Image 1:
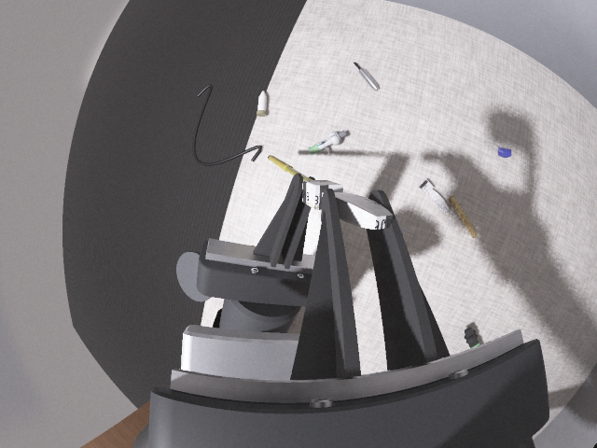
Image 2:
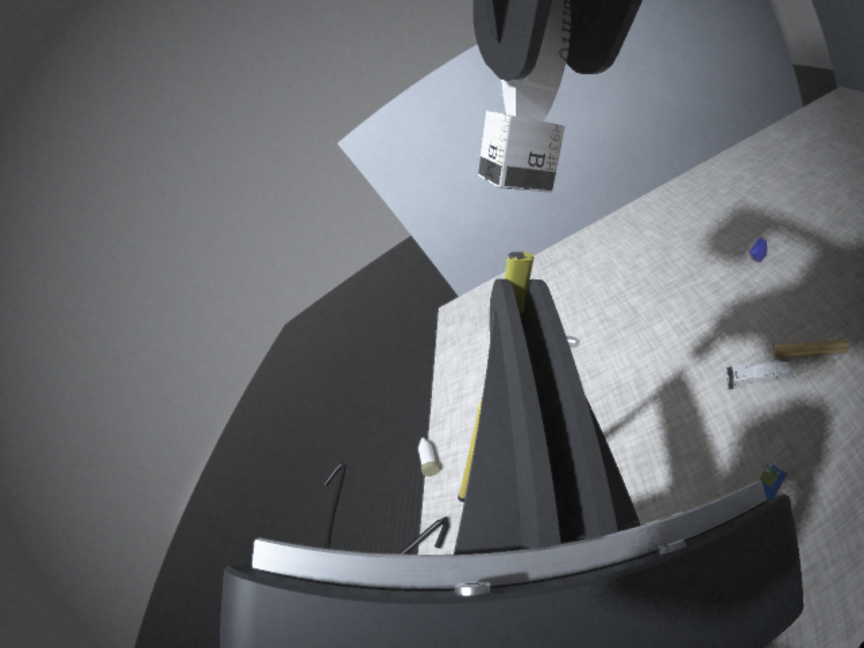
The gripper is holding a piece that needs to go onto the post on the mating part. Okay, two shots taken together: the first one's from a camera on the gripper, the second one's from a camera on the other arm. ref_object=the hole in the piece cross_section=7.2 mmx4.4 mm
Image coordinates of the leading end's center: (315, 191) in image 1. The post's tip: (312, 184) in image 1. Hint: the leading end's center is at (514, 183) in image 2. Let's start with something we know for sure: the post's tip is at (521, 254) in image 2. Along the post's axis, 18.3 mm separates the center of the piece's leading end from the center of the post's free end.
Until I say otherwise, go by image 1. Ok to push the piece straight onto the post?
No. Swing the piece's back end 6° left and 3° down in the image, pivoting on its leading end. Turn it 14° clockwise, as seen from its back end. Move the piece 4 mm right and 1 mm down in the image. Then guide it straight on.
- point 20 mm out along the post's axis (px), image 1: (324, 192)
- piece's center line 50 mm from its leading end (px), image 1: (379, 220)
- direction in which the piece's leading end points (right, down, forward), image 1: [-0.33, -0.28, 0.90]
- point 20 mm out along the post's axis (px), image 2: (533, 177)
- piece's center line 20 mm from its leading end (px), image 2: (528, 95)
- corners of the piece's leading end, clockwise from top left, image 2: (476, 175), (528, 180), (553, 193), (497, 188)
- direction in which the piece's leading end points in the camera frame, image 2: [-0.08, 0.81, 0.58]
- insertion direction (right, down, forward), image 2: [0.00, 0.77, 0.64]
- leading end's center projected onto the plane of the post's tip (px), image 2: (505, 255)
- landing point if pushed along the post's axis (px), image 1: (305, 183)
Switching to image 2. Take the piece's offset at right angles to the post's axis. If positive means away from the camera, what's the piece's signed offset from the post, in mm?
-2 mm
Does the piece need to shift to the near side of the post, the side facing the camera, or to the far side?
far
